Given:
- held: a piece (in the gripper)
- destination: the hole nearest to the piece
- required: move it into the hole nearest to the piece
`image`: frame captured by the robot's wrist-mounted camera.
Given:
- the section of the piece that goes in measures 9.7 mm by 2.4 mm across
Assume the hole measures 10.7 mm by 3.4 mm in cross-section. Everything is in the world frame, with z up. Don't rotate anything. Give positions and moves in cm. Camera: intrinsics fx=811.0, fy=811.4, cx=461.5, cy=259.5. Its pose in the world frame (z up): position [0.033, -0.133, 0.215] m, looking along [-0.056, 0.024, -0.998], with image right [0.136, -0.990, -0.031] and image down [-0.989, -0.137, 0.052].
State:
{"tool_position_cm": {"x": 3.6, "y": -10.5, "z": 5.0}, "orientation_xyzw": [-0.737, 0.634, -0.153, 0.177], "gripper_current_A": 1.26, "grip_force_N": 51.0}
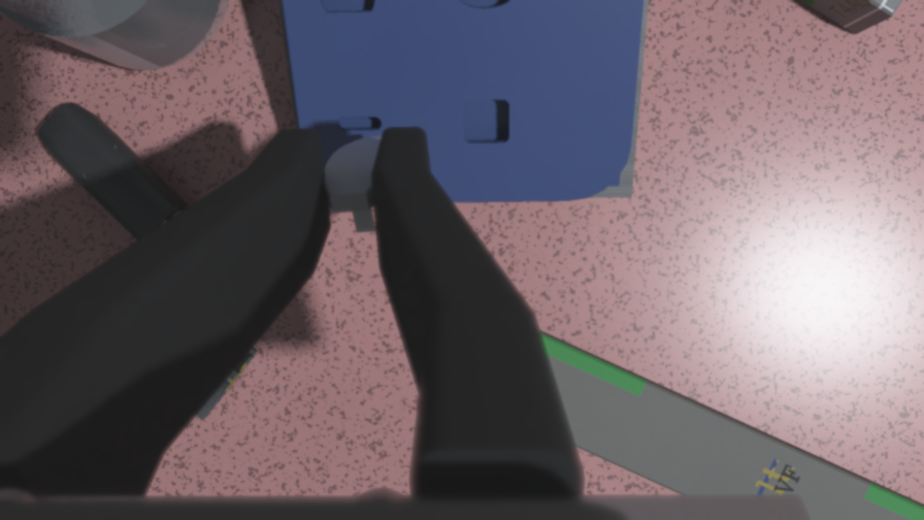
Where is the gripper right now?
{"x": 3.6, "y": -10.5, "z": 5.0}
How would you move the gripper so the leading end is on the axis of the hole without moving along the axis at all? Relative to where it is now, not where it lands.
{"x": -0.1, "y": 0.5, "z": 0.0}
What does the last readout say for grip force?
51.0 N
